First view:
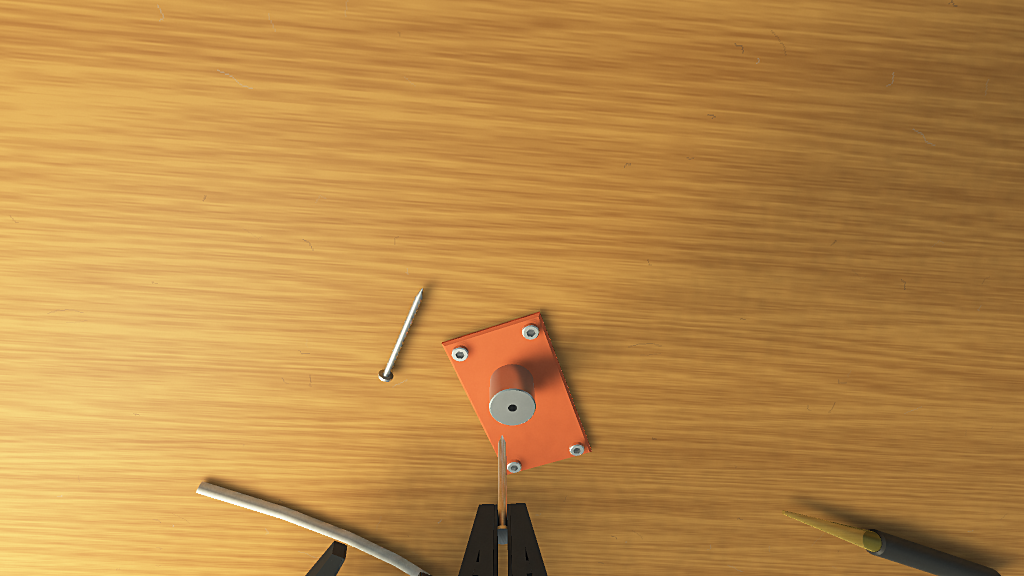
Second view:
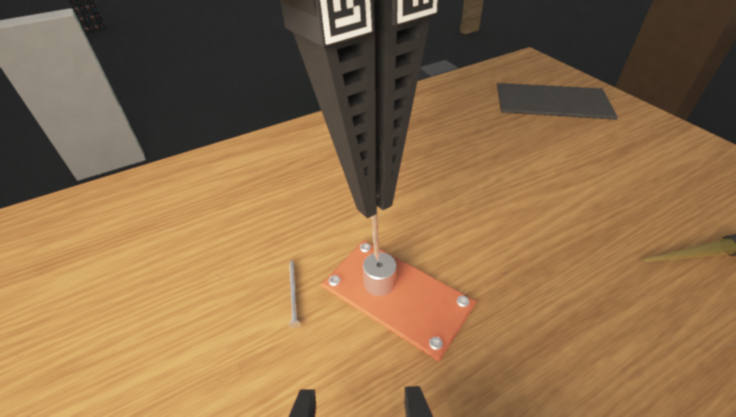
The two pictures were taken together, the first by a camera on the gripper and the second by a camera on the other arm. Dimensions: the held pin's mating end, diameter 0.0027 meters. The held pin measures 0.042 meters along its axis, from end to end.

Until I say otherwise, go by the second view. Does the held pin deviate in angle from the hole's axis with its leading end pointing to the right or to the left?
right
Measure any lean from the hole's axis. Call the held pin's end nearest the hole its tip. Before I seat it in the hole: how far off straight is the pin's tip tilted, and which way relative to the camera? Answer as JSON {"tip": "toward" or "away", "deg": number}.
{"tip": "toward", "deg": 4}
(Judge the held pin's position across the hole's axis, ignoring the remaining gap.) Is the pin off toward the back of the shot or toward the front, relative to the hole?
Toward the front
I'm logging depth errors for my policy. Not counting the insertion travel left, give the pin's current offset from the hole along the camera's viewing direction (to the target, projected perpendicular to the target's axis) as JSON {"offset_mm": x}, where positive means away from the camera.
{"offset_mm": -5.2}
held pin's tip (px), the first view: (502, 435)
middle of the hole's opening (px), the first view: (512, 408)
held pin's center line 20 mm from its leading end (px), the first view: (502, 477)
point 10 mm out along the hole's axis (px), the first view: (513, 427)
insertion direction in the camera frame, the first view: [-0.02, -0.44, 0.90]
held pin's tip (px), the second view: (377, 260)
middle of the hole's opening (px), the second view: (379, 264)
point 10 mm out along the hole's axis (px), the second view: (379, 252)
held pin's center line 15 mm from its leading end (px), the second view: (375, 238)
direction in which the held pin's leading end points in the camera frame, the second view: [0.06, 0.76, 0.65]
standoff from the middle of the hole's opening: 10.3 mm
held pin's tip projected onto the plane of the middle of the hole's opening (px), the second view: (377, 272)
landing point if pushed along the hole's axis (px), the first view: (502, 415)
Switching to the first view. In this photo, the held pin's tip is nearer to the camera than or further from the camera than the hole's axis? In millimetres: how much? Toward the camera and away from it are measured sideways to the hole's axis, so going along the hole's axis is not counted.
3.5 mm further
